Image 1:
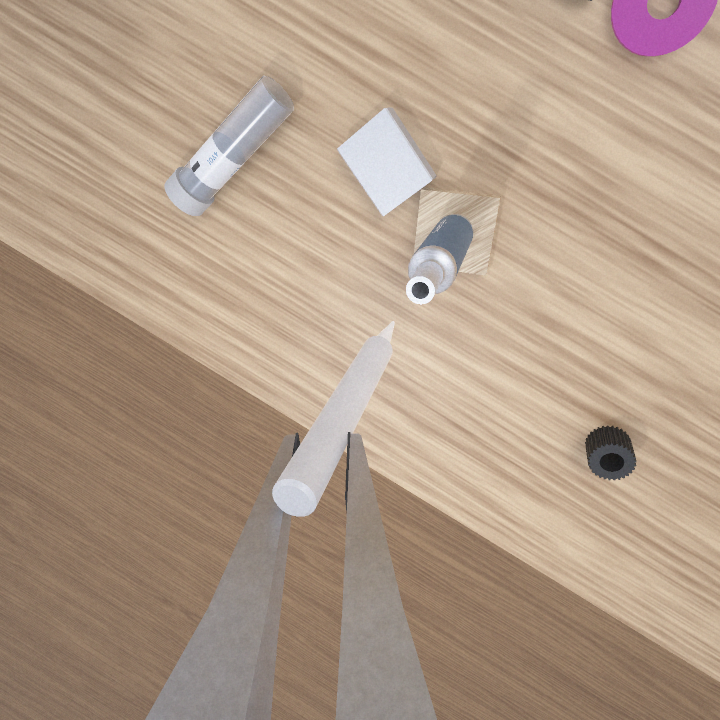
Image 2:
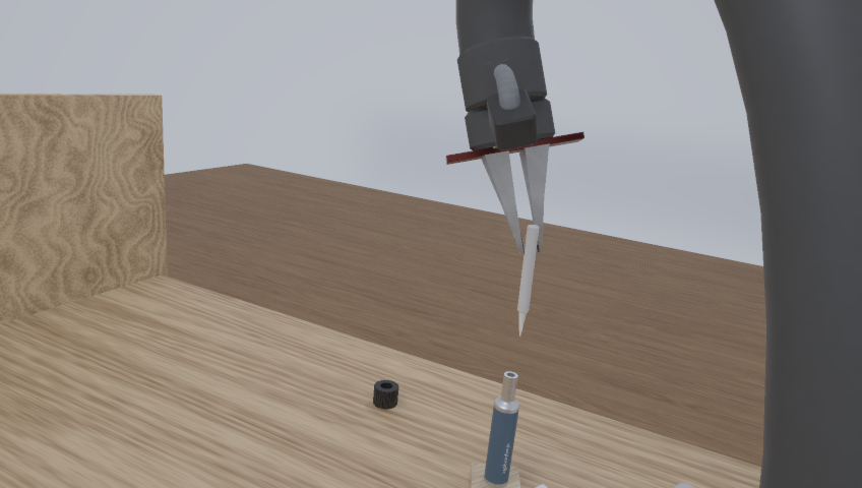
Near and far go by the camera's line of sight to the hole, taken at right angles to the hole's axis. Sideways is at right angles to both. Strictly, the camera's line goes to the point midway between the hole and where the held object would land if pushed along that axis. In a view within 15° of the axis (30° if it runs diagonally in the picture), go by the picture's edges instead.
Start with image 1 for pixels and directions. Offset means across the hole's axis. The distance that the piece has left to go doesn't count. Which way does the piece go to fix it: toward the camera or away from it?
Toward the camera, 1 mm.

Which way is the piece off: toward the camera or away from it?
Away from the camera, 1 mm.

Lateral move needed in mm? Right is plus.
3 mm

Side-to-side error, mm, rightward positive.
-3 mm

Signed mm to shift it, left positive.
-3 mm
